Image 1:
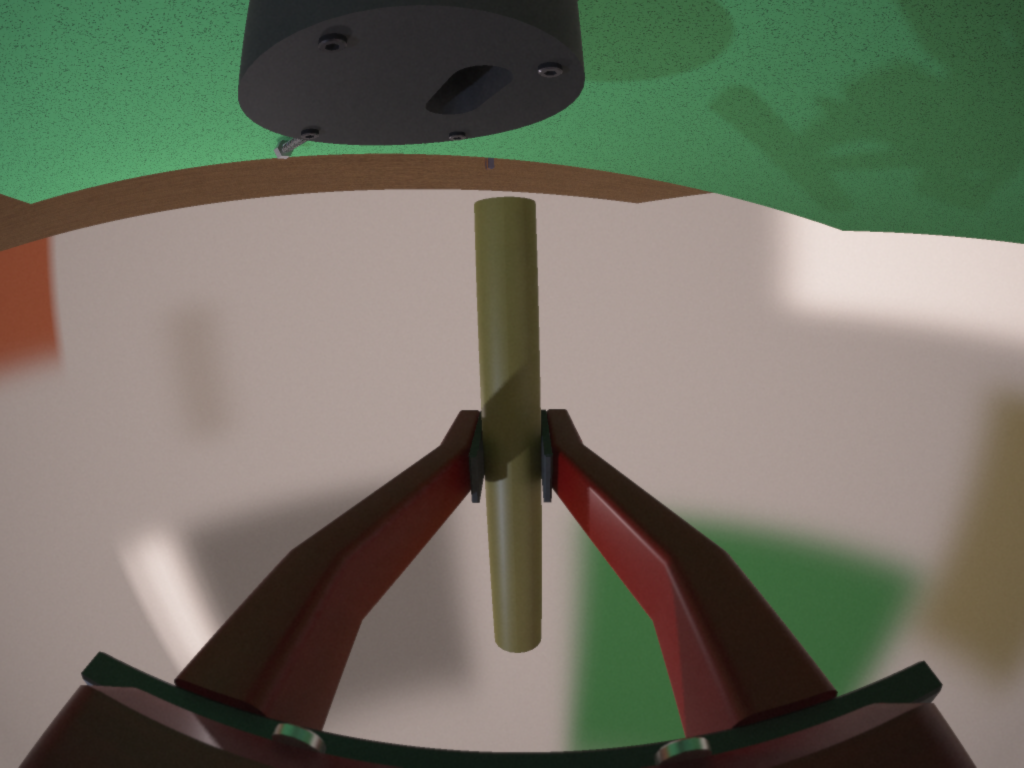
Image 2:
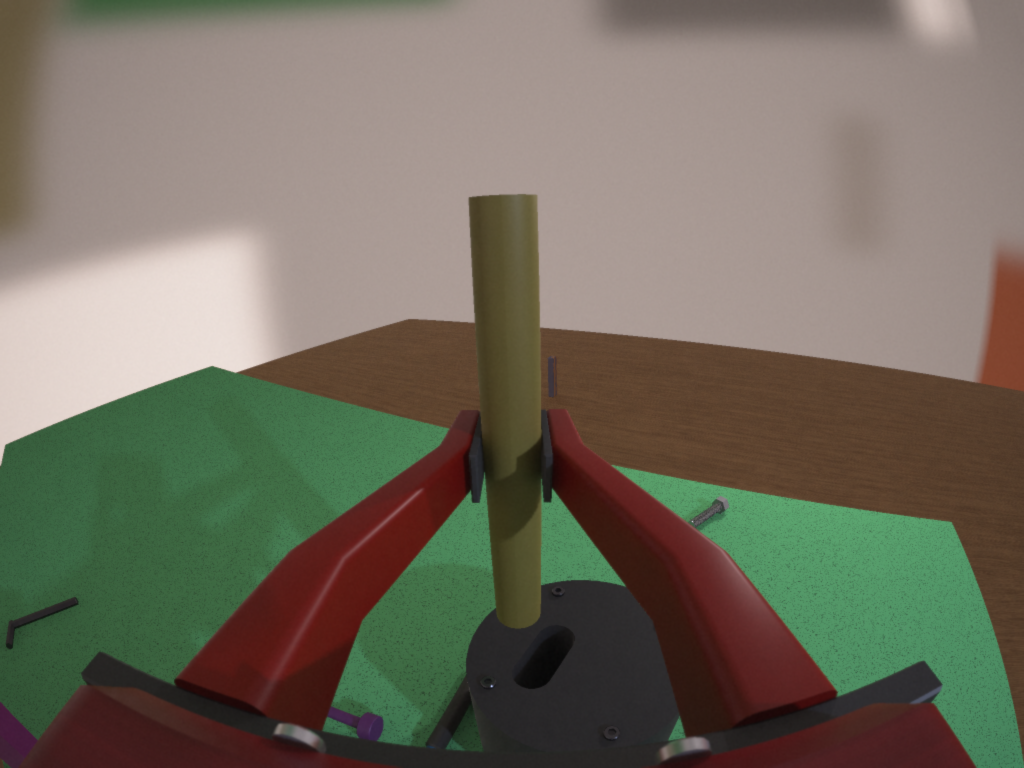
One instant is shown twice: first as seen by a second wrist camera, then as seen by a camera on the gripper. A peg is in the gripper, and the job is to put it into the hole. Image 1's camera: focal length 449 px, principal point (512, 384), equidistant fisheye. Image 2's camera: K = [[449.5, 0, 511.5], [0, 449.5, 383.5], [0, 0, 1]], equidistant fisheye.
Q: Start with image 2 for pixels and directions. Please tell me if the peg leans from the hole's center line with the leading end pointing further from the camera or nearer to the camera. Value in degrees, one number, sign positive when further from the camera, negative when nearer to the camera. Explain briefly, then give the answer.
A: Leading end at (518, 590)
50 mm back along its center line: (514, 483)
If it were straight, that would be at (512, 479)
The difference has a component of 4.2 px nearer to the camera
At about 1.64 px/mm, that's 4.2 / 1.64 = 2.6 mm
Its tail end leans asin(2.6 / 50) = 3° that way, so its leading end points further from the camera
Answer: 3
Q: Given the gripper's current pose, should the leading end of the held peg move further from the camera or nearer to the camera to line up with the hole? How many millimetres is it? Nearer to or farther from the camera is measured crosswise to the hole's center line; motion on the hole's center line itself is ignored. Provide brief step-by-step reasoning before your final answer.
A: Image 2: leading end at (518, 590), hole at (544, 655)
Image 1: leading end at (506, 210), hole at (466, 92)
Let g be the gap along the axis, d the offset away from image 2's camera, and s the offset to the right in image 2
s ≈ -9.4 mm
In image 2 it looks 25.0 mm out along the axis: 0.6 g + 0.8 d + 0.03 s = 25.0
In image 1 it looks 33.7 mm out along the axis: 0.92 g + 0.39 d + 0.05 s = 33.7
Solving: g = 34.8 mm, d = 5.5 mm
Answer: Nearer, 5.5 mm
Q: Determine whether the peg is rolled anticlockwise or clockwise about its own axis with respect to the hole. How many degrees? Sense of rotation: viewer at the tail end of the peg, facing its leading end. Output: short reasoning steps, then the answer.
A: Across its leading end, its midline runs from (497, 590) to (539, 590)
Matched to the hole, that would run from (500, 583) to (537, 598)
So it's rolled about 30° anticlockwise
Answer: Anticlockwise, 30°
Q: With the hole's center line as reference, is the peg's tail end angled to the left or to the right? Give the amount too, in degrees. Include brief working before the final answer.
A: Leading end at (518, 590)
50 mm back along its center line: (514, 483)
If it were straight, that would be at (512, 479)
The difference has a component of 1.9 px to the right
At about 3.19 px/mm, that's 1.9 / 3.19 = 0.6 mm
Its tail end leans asin(0.6 / 50) = 1° that way, so its leading end points to the left
Answer: Right, 1°
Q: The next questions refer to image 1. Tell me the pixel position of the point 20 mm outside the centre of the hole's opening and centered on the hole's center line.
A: (468, 158)
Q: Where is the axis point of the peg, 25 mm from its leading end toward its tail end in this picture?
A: (508, 298)
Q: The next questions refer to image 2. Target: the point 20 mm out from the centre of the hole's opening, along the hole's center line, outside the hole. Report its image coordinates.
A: (544, 625)
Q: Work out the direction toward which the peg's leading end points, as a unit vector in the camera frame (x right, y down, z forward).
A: [0.03, 0.93, 0.37]
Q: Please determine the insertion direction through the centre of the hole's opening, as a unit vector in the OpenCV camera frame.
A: [0.04, 0.95, 0.32]
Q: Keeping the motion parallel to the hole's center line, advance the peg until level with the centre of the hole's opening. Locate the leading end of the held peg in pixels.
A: (521, 645)
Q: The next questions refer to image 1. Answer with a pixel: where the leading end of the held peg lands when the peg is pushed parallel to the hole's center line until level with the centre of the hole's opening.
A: (501, 97)
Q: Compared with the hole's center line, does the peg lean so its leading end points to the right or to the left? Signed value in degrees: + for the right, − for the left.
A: 1
